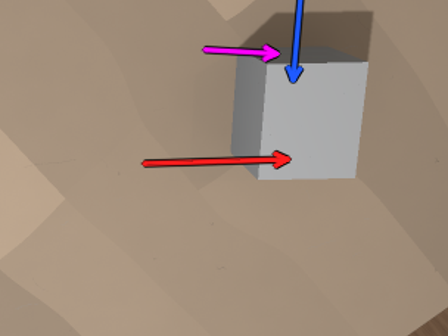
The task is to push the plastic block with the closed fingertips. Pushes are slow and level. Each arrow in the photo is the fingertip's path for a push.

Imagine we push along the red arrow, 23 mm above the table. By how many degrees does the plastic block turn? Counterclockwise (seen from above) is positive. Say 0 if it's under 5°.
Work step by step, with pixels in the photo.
The push goes from [144, 163] to [287, 159].
In the photo, it goes mostly right.
The center of mass is at [294, 110].
The push's line passes below the center of mass.
Pushing right, below the center of mass, turns it counterclockwise.
Answer: 30
